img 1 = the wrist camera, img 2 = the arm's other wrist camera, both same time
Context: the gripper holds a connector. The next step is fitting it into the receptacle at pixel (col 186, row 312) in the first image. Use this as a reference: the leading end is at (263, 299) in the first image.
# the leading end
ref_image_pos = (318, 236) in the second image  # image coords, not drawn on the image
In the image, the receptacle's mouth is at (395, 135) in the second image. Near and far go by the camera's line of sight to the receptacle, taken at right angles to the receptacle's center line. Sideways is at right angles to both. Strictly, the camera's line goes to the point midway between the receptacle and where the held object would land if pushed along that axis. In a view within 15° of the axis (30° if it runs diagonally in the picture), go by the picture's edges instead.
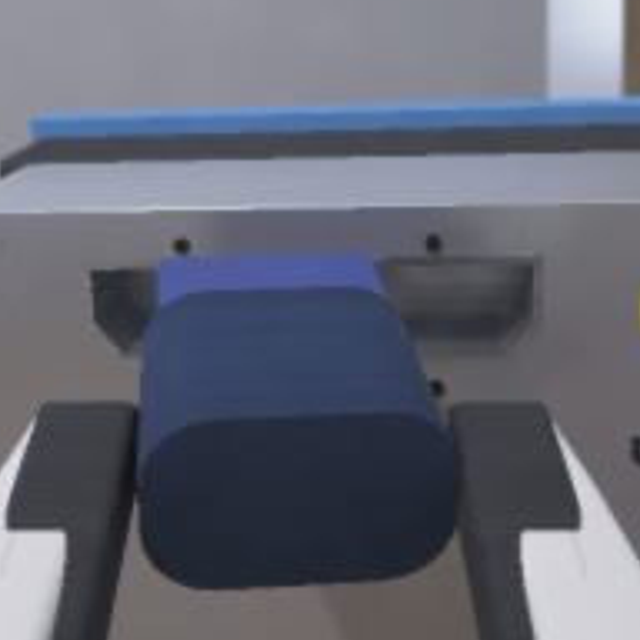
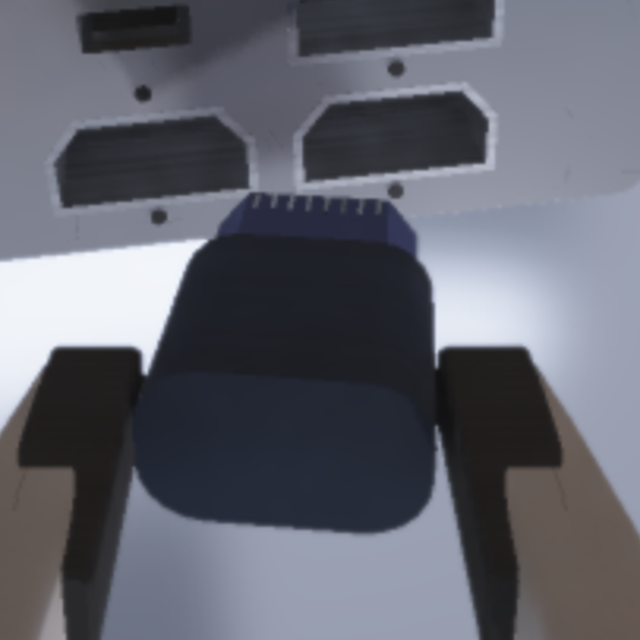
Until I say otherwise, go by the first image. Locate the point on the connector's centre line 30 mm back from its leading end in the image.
(291, 447)

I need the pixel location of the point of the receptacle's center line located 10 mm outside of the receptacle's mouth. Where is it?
(167, 339)

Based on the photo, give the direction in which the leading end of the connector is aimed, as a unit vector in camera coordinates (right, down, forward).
[-0.10, -0.32, 0.94]

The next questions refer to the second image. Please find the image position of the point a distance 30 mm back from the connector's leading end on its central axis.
(292, 396)

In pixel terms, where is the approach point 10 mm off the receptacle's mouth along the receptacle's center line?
(413, 182)

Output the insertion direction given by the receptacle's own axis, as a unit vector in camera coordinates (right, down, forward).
[-0.12, -0.52, 0.85]

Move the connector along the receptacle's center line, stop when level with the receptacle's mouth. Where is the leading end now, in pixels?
(304, 179)

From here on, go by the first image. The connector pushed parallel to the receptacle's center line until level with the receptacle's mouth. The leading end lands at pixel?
(277, 271)

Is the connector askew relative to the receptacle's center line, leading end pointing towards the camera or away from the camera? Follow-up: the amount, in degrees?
towards, 1 degree

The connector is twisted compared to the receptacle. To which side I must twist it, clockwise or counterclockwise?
Counterclockwise

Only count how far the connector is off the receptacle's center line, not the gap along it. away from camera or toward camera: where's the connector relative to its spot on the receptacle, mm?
toward camera, 10.5 mm

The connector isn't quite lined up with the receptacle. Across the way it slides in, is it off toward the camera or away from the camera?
toward

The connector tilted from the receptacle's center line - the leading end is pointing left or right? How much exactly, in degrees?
left, 15 degrees

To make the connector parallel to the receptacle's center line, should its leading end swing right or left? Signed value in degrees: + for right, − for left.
15

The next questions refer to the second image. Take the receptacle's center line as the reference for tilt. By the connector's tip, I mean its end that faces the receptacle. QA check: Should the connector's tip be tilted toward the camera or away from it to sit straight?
The tip should be tilted 12° toward the camera.
